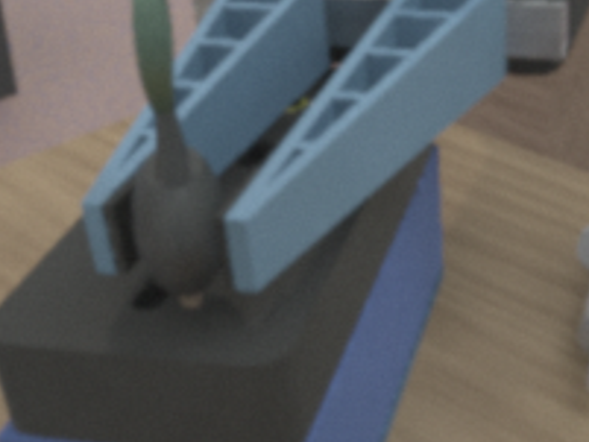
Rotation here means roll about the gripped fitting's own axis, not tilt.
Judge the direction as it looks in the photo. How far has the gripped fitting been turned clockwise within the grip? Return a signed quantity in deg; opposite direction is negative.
-27
